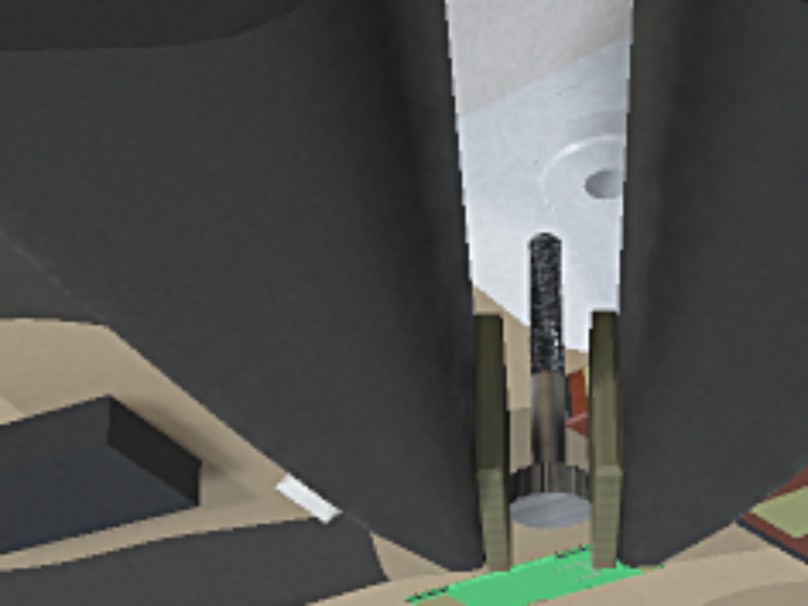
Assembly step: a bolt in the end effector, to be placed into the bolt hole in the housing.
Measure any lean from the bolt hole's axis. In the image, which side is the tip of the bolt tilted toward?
Right
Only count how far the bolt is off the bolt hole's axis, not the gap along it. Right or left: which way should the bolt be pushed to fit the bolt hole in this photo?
It should be pushed to the right.
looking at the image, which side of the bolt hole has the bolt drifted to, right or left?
left
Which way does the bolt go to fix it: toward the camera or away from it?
Away from the camera, 4.4 mm.
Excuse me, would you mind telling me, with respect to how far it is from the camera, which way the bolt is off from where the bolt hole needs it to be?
Too near the camera
